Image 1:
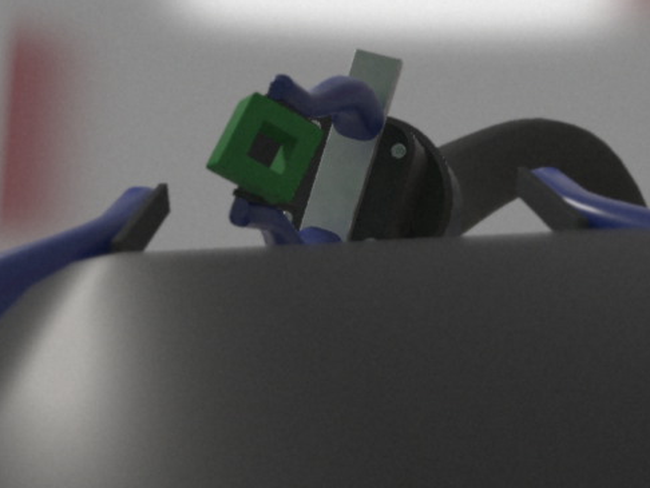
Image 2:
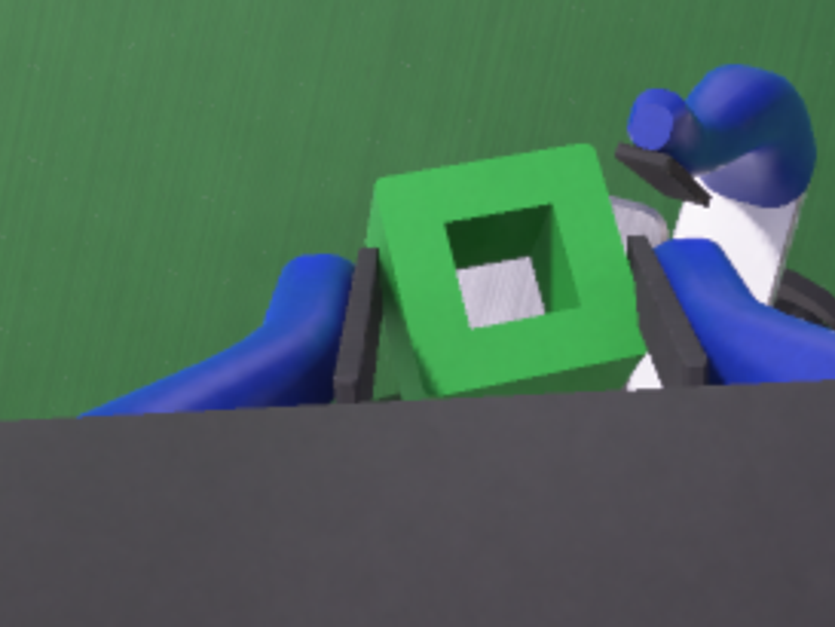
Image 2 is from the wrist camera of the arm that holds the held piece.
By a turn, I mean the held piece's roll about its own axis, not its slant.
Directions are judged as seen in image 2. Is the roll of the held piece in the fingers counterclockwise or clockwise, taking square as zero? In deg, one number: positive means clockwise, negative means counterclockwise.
-11
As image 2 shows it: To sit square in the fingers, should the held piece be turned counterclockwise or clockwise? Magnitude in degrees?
11 deg clockwise
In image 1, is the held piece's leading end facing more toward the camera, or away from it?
toward
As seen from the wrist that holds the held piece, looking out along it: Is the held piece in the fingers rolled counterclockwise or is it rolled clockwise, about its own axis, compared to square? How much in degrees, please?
11 deg counterclockwise
